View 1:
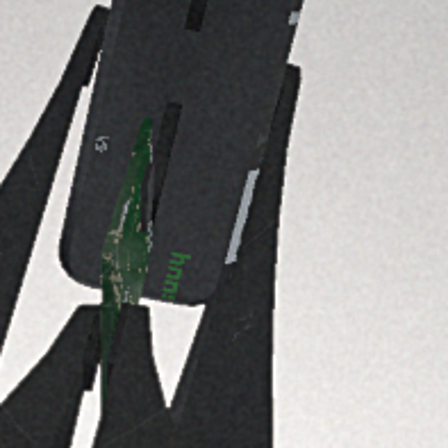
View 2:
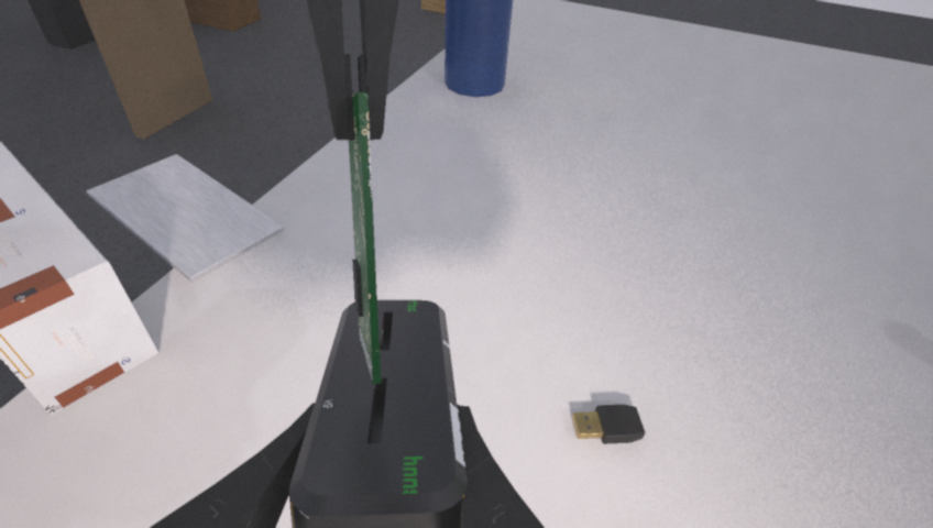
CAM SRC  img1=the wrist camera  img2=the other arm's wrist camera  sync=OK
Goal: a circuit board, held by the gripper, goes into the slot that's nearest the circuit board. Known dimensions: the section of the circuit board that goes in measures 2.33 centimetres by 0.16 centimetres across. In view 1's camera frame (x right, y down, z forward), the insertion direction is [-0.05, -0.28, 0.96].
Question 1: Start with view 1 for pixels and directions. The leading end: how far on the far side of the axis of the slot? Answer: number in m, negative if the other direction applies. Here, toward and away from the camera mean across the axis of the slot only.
-0.001
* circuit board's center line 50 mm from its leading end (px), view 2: (356, 119)

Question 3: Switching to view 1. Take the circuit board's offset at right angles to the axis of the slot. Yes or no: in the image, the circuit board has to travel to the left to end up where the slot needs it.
No

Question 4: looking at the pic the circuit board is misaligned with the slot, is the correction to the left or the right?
to the right
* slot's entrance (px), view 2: (378, 407)
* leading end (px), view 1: (147, 184)
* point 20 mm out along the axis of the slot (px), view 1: (153, 214)
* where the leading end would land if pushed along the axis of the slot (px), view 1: (151, 157)
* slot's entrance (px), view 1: (159, 164)
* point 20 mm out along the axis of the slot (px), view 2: (377, 326)

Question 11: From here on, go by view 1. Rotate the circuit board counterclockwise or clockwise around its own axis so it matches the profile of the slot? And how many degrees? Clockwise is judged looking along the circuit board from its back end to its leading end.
clockwise, 12°

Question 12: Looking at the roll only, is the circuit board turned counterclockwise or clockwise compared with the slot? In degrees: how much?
counterclockwise, 12°
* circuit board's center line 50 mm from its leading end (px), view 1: (111, 325)

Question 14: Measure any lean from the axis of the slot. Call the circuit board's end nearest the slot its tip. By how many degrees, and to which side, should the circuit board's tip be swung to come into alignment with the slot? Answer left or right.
2 degrees, left

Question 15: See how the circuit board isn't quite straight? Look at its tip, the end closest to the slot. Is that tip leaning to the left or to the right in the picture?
Right
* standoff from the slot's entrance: 0.011 m

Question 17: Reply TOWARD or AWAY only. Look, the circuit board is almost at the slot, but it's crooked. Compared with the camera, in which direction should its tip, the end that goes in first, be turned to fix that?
TOWARD

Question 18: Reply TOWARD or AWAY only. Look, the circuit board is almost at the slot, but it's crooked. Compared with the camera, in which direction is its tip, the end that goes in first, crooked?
AWAY
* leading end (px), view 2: (369, 359)
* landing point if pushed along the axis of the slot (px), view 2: (370, 404)

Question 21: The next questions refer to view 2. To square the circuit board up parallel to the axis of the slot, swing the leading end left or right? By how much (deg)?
left, 2°

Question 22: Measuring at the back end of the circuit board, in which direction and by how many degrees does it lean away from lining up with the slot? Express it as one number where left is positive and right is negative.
+2°
